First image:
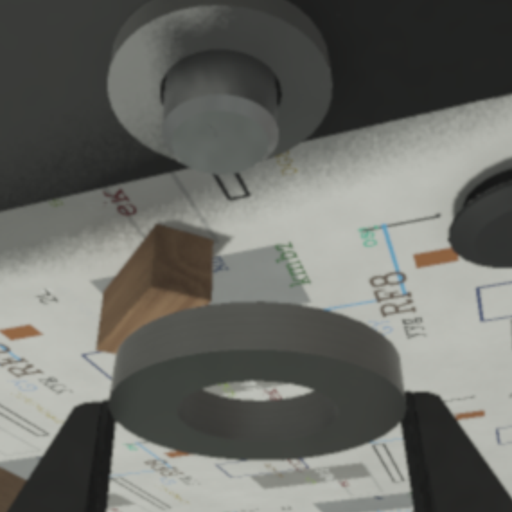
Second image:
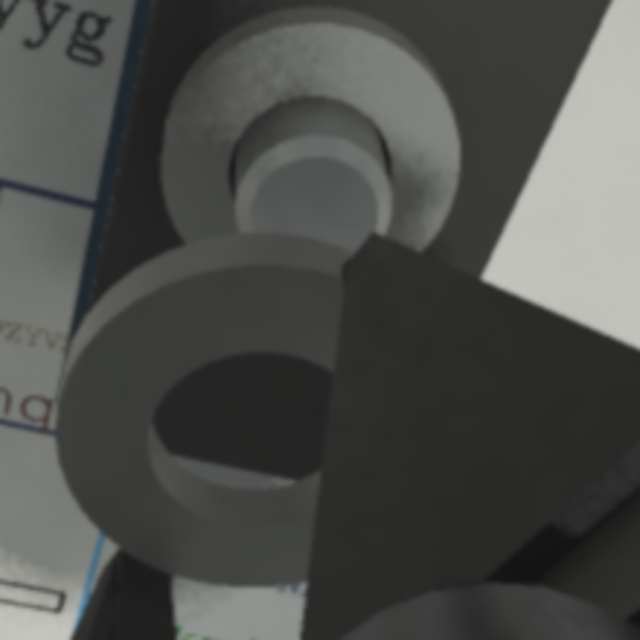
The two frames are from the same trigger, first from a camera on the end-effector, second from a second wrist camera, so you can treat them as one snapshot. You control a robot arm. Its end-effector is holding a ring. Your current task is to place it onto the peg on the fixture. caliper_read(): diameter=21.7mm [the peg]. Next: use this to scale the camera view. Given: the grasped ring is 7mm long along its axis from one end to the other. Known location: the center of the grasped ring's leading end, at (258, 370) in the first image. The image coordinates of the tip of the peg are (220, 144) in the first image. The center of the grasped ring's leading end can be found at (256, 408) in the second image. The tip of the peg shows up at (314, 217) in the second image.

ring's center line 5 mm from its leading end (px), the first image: (257, 402)
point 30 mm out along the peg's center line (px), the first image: (218, 289)
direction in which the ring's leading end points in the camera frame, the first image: [0.01, -0.77, 0.64]
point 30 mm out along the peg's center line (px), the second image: (326, 341)
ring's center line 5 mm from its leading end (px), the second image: (258, 435)
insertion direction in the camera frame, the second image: [0.00, -0.67, 0.74]
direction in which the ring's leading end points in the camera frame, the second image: [-0.03, -0.65, 0.76]
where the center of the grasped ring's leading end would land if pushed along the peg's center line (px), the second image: (253, 228)
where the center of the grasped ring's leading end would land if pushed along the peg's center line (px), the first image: (253, 164)

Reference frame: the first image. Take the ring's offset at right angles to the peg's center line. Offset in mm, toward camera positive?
-5.9 mm

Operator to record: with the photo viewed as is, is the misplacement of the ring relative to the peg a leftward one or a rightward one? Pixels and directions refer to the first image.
Rightward

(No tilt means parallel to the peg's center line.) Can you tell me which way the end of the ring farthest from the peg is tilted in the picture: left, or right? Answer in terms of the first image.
Left

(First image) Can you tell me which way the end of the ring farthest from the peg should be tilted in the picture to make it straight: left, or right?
Right

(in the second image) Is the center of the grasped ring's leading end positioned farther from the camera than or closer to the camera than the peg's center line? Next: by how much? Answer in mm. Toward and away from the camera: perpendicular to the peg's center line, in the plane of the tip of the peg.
1.1 mm farther

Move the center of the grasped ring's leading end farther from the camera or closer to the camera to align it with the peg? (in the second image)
closer
